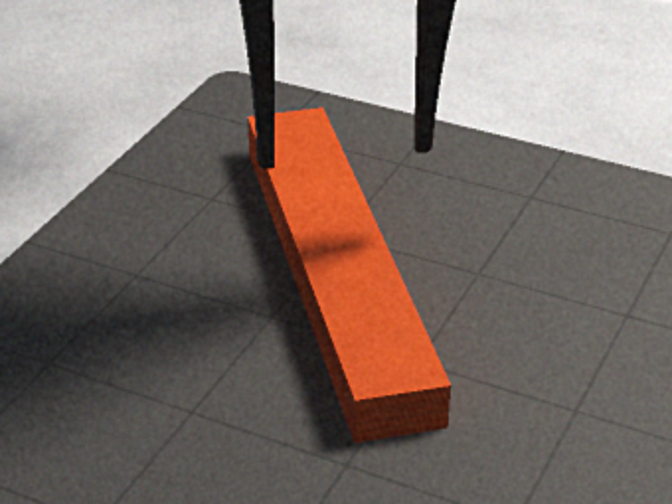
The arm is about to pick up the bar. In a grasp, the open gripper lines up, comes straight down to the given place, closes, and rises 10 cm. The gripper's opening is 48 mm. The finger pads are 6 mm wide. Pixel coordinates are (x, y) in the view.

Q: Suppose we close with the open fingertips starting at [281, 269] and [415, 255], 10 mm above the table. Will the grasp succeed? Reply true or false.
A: true
